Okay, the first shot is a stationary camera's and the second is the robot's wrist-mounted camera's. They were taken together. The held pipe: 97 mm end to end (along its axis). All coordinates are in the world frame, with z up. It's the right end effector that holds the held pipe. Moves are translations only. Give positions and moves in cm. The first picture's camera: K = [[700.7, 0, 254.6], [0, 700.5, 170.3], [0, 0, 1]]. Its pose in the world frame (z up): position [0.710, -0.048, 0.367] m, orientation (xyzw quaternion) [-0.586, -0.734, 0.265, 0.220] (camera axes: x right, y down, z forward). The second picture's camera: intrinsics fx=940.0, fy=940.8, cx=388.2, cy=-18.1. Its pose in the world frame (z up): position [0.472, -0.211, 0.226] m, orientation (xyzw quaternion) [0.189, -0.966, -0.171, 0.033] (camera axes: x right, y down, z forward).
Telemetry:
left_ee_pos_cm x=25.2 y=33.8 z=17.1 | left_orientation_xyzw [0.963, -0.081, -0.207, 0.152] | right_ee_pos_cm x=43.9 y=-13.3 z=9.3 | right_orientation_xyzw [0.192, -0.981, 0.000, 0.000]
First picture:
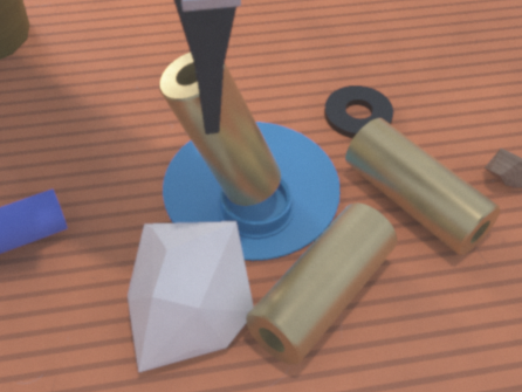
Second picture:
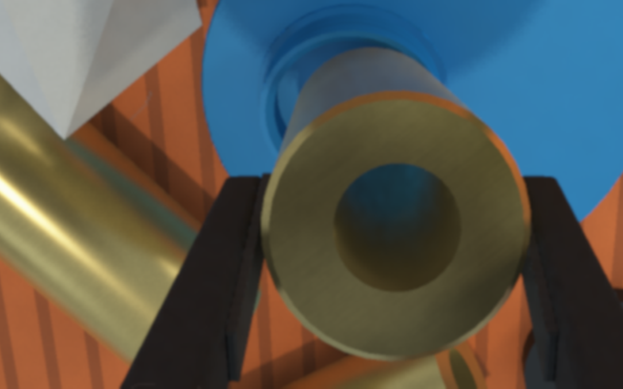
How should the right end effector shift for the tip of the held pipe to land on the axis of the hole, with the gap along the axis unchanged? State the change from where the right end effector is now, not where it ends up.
x=0.4 y=0.3 z=0.0
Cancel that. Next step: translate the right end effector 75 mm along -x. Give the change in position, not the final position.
x=-7.5 y=0.0 z=0.0
